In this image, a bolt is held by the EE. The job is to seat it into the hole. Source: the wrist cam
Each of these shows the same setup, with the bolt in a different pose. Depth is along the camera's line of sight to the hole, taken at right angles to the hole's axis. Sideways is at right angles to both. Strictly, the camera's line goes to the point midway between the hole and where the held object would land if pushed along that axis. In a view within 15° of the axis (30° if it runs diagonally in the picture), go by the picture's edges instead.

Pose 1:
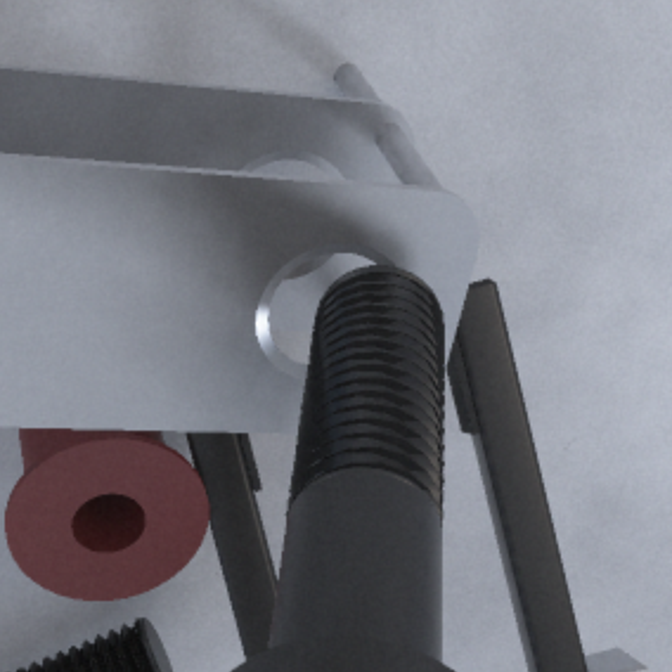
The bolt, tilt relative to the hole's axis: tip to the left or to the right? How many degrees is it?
right, 16°

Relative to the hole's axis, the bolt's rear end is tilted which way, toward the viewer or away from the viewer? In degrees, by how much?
toward, 8°

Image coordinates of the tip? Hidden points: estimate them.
(379, 320)

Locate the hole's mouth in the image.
(333, 314)

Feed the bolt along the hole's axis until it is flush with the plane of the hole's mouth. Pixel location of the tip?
(370, 303)

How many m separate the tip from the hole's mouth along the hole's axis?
0.0051 m

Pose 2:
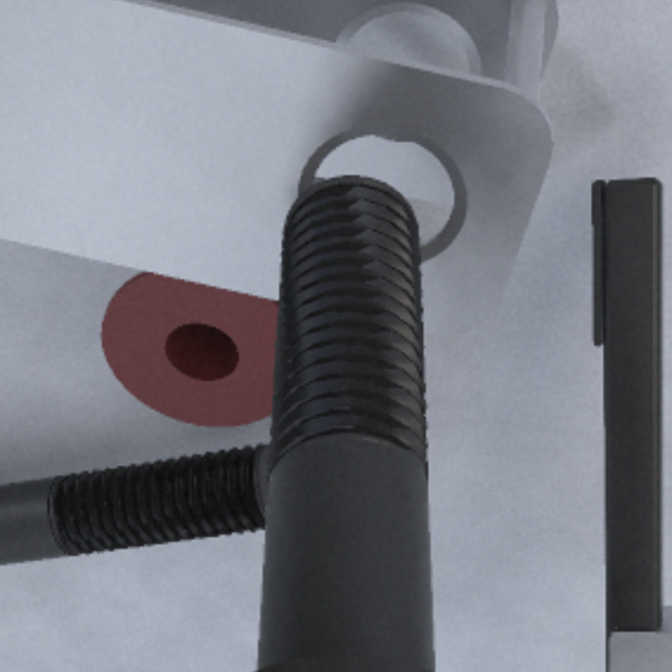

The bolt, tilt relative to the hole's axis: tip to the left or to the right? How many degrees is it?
left, 6°

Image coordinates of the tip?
(350, 229)

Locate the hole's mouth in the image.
(382, 200)

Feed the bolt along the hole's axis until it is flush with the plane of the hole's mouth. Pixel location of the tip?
(352, 223)

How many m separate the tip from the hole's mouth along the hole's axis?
0.0014 m

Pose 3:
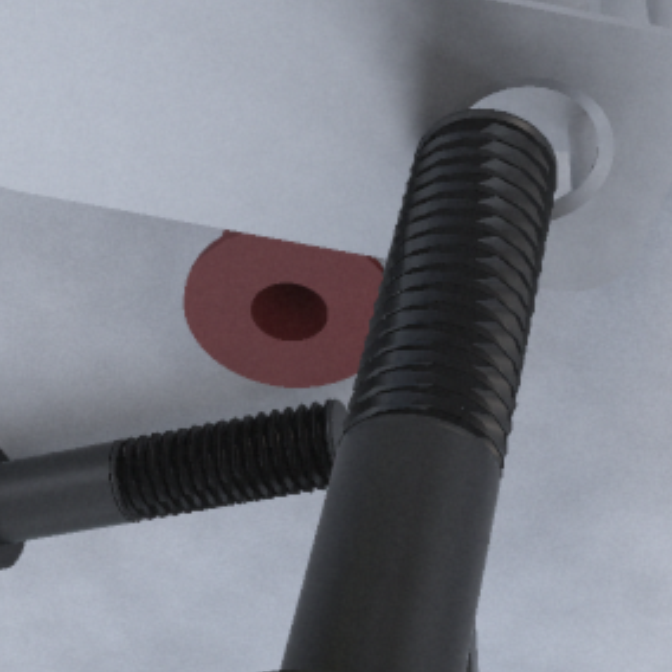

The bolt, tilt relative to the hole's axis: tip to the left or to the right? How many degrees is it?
right, 9°

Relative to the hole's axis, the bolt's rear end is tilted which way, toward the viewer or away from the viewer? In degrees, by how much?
away, 5°

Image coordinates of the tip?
(487, 162)

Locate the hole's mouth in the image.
(523, 155)

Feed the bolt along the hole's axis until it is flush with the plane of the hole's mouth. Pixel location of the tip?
(487, 154)

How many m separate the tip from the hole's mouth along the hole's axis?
0.0018 m

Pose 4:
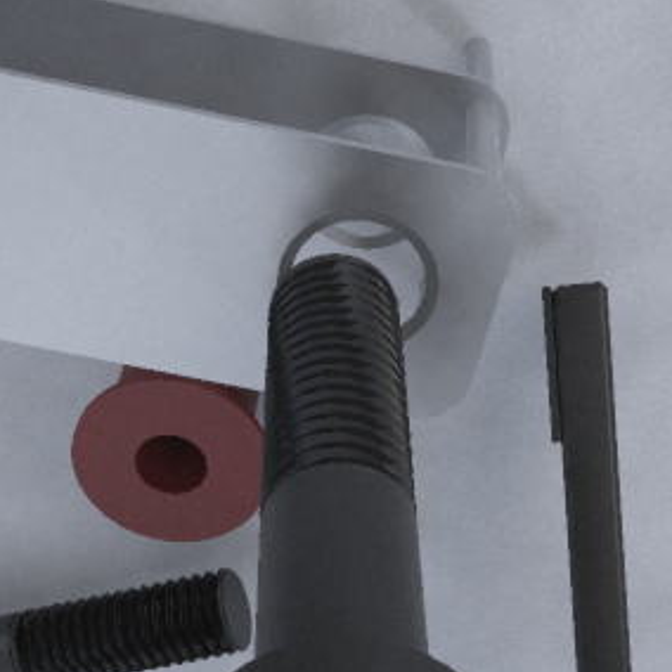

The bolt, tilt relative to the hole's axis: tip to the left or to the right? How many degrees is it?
left, 4°

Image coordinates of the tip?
(333, 308)

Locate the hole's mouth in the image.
(357, 285)

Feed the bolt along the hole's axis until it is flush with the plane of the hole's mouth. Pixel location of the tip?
(333, 305)

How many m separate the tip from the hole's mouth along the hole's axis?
0.0008 m

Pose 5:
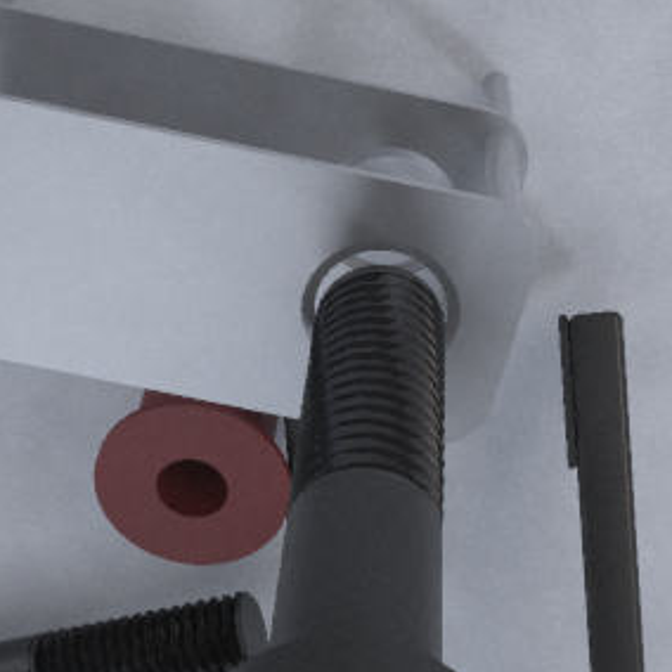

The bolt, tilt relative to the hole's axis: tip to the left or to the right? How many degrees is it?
0°

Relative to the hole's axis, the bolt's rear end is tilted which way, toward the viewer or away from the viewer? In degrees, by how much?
0°

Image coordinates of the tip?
(379, 320)

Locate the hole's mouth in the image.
(380, 313)

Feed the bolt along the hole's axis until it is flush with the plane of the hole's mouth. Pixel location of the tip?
(380, 313)

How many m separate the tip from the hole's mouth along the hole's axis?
0.0021 m
